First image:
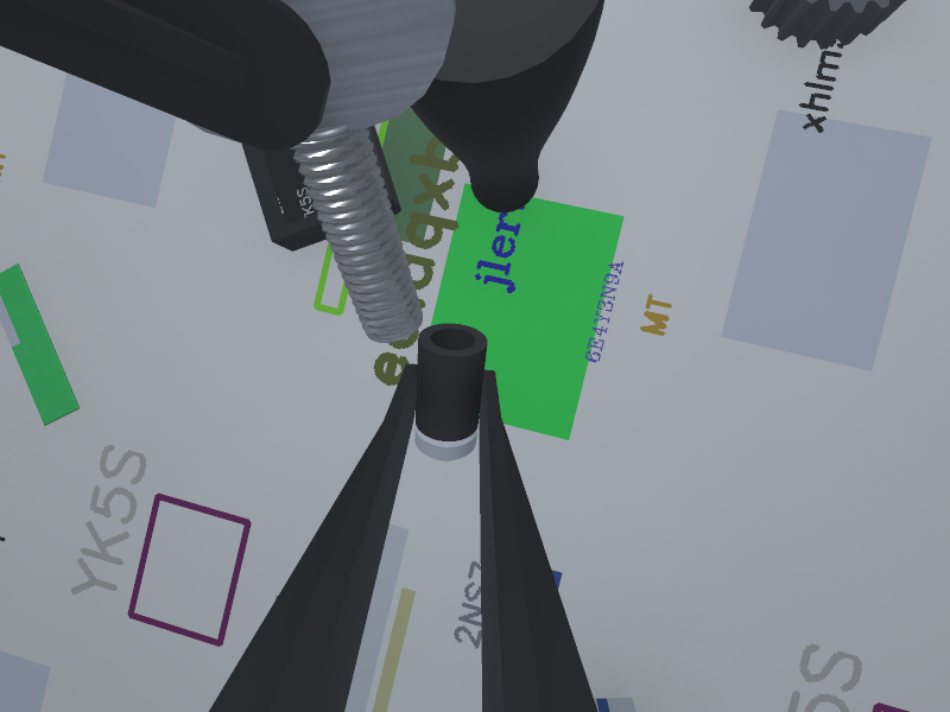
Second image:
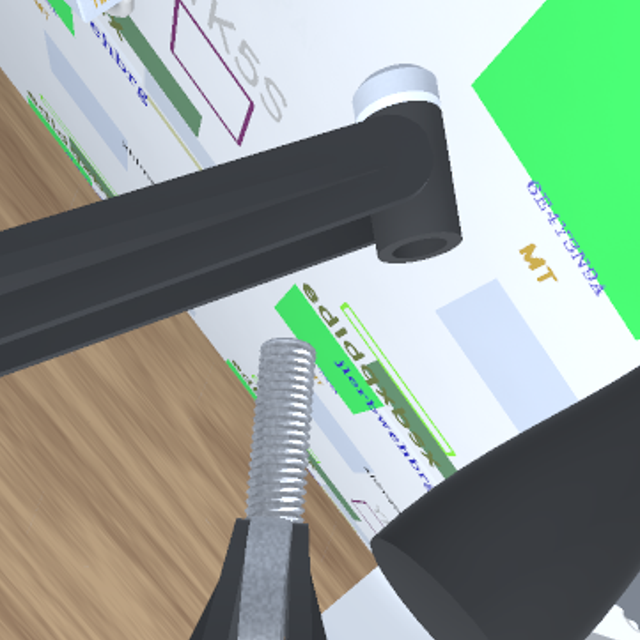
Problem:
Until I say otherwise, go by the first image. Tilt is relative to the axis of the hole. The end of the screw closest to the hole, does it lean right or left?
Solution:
It leans right.
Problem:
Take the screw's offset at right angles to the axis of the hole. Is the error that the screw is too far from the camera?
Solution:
No
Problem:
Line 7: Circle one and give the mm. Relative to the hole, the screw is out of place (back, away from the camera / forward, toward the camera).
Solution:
Forward, toward the camera, 26.8 mm
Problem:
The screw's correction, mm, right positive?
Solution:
11.2 mm
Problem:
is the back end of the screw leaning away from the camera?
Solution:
no
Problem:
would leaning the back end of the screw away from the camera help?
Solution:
yes
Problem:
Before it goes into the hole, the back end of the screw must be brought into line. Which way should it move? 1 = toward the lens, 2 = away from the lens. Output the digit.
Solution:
2
